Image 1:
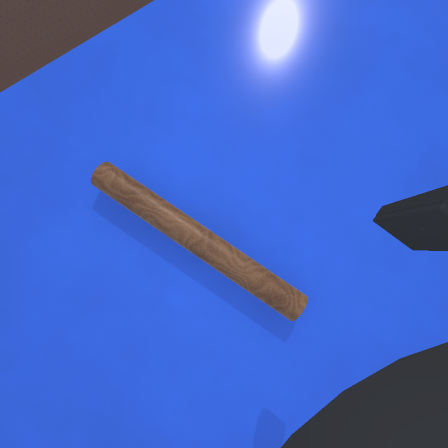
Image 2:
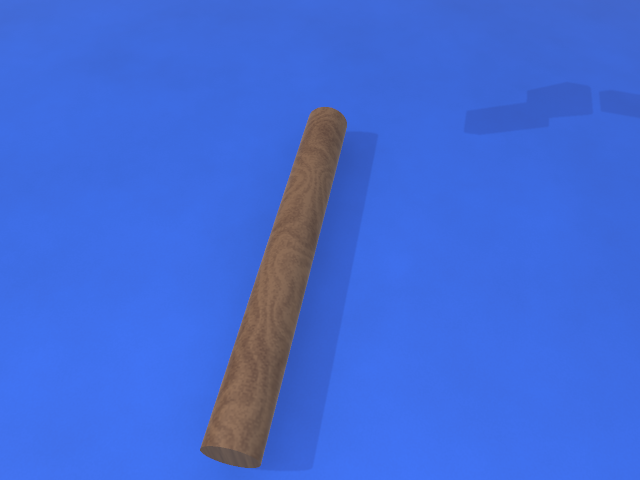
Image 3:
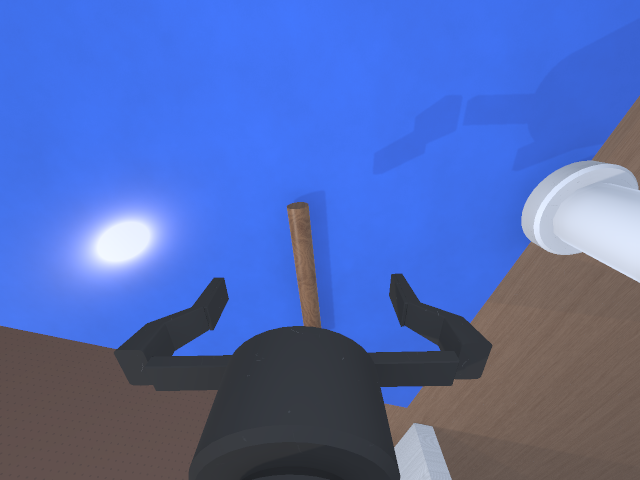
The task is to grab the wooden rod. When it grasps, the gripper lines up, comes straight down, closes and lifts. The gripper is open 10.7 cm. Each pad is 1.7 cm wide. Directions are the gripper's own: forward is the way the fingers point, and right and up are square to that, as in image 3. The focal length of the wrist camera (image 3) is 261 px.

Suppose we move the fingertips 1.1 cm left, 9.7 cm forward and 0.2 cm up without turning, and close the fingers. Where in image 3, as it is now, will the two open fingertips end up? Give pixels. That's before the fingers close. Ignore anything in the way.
(246, 227) and (354, 224)

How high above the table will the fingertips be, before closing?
1.0 cm

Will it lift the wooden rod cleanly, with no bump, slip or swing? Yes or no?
Yes
